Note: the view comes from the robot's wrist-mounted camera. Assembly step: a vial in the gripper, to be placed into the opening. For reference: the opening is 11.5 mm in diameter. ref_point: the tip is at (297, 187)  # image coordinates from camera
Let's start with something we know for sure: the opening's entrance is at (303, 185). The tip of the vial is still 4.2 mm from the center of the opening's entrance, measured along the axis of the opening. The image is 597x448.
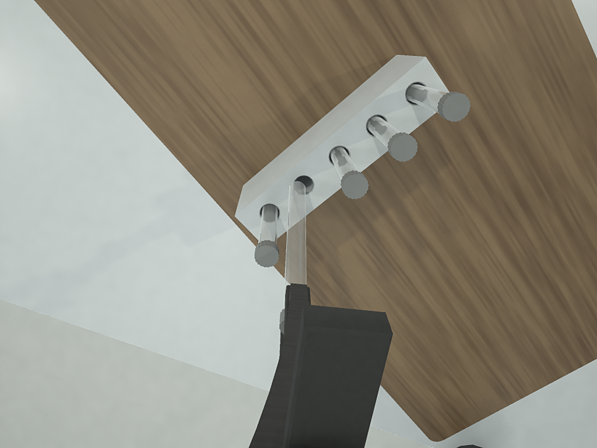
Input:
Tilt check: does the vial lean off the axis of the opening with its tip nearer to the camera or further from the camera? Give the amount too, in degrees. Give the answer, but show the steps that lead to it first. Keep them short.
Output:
If it were straight, the vial would be seen about 18° from end-on
It's seen about 32° from end-on
Its back end leans 32 - 18 = 14° further from the camera, so its tip points nearer to the camera
Final answer: nearer, 14 deg

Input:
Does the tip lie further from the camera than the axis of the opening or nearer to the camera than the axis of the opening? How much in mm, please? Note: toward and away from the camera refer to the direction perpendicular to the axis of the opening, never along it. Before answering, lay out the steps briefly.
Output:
Tip at (297, 187), opening at (303, 185)
Gap along the axis ≈ 4.2 mm
Pushed straight in, it lands at (297, 185)
Its miss has a component of 1.2 px nearer to the camera
Scale that way ≈ 1.66 px/mm
Offset = 1.2 / 1.66 = 0.7 mm
Final answer: nearer, 0.7 mm
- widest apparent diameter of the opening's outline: 20 px
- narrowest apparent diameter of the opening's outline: 19 px
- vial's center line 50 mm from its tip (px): (296, 244)
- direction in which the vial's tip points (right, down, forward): [0.01, -0.59, 0.80]
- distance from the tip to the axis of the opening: 3.9 mm
